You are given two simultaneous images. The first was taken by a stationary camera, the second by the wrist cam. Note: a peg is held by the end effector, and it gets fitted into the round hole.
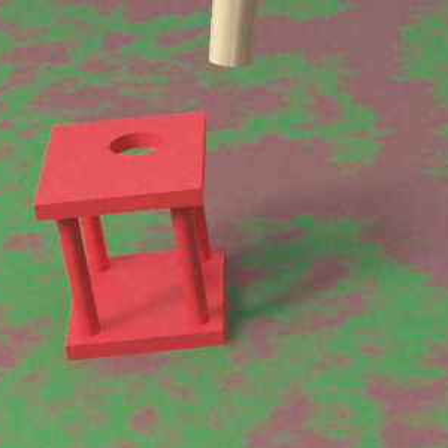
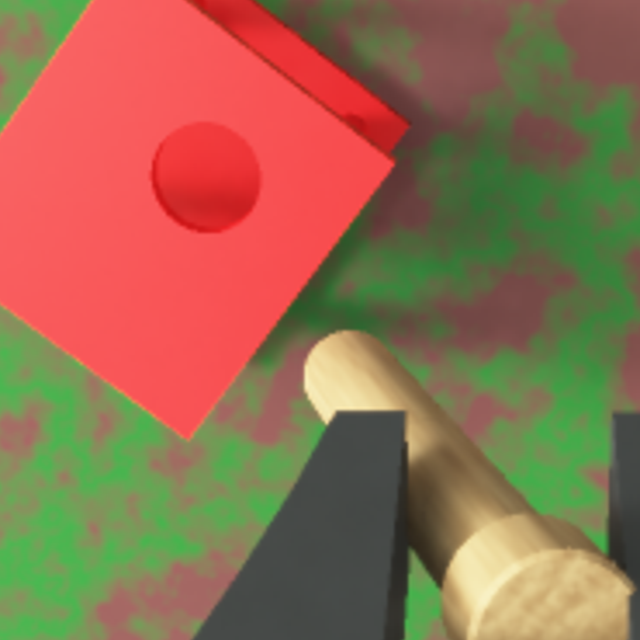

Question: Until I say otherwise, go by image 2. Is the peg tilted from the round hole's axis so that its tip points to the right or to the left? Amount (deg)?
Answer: 14° left
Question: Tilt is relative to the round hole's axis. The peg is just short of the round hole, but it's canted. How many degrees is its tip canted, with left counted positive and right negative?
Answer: +14°
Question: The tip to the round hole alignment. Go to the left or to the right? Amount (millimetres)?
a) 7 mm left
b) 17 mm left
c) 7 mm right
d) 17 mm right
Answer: b
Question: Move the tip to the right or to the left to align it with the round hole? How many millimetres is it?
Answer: 17 mm left
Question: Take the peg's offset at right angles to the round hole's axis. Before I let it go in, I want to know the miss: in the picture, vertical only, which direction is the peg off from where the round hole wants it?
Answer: Down
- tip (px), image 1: [231, 61]
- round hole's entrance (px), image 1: [135, 143]
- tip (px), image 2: [349, 376]
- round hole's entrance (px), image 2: [206, 178]
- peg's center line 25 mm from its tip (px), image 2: [395, 433]
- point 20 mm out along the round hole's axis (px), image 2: [179, 205]
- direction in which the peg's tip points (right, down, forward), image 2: [-0.25, -0.31, 0.92]
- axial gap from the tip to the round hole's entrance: 19 mm
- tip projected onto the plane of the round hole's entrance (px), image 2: [362, 337]
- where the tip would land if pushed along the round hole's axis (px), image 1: [241, 140]
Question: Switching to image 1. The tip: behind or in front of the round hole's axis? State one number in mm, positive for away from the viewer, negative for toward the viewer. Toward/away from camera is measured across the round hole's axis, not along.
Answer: -6
